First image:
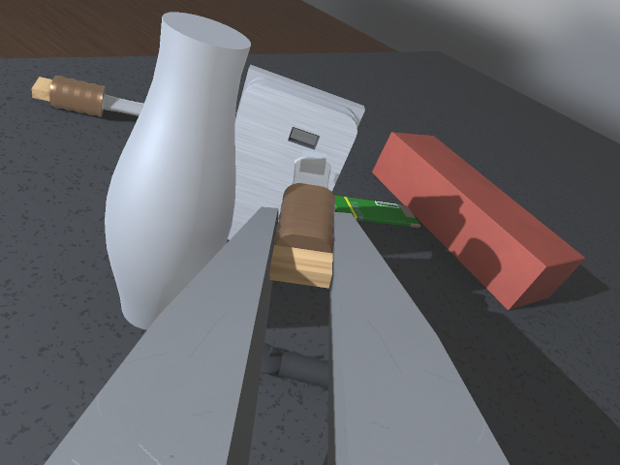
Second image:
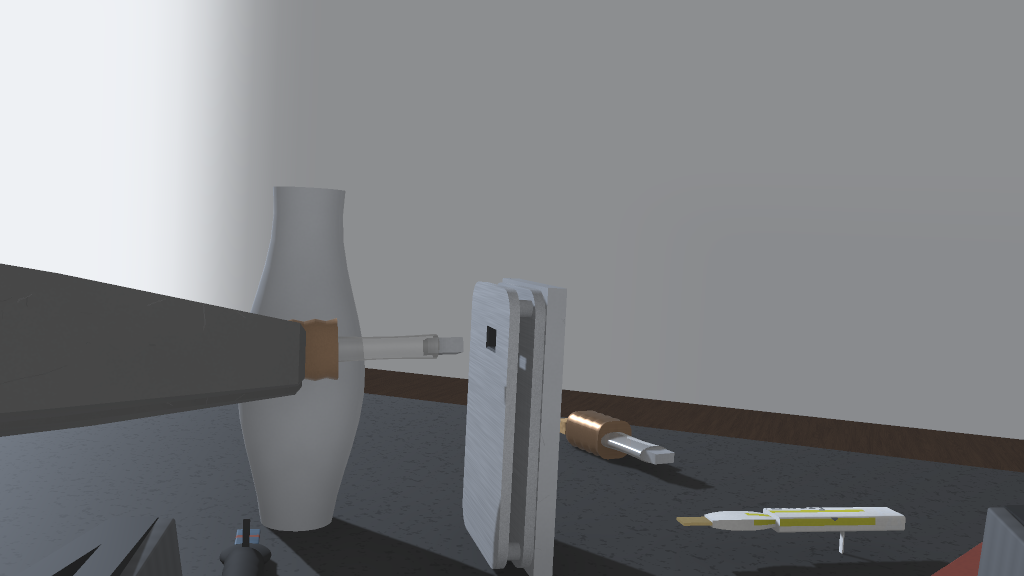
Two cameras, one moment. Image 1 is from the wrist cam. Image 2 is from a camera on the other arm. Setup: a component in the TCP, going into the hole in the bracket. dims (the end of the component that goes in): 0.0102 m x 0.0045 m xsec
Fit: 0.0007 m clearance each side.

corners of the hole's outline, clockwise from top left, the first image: (293, 128), (318, 136), (313, 148), (289, 140)
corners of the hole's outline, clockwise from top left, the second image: (487, 327), (496, 331), (495, 351), (486, 346)
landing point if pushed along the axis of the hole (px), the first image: (314, 145)
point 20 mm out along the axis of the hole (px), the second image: (427, 337)
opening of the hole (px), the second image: (491, 339)
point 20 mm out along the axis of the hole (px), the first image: (301, 158)
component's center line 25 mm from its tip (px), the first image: (310, 187)
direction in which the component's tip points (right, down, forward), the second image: [0.98, -0.01, 0.22]
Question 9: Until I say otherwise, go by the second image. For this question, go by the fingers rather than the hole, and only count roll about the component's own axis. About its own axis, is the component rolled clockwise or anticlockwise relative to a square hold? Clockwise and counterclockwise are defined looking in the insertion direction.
clockwise
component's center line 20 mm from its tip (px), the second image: (393, 347)
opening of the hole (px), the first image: (303, 138)
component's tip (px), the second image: (460, 345)
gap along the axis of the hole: 10.7 mm
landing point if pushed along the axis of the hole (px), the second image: (495, 346)
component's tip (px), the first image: (313, 156)
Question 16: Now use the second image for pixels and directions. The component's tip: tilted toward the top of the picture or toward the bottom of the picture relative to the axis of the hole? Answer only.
up
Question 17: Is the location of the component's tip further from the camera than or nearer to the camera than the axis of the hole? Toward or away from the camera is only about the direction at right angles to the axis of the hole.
nearer
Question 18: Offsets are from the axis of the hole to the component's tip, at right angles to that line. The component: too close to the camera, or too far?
Too close
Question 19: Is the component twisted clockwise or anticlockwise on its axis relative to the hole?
anticlockwise
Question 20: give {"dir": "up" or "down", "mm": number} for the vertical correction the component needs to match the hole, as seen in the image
{"dir": "up", "mm": 2.2}
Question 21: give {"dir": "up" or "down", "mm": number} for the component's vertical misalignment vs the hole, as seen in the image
{"dir": "down", "mm": 2.2}
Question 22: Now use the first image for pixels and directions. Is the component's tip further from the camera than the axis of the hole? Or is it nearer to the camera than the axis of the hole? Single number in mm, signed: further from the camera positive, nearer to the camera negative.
+3.0
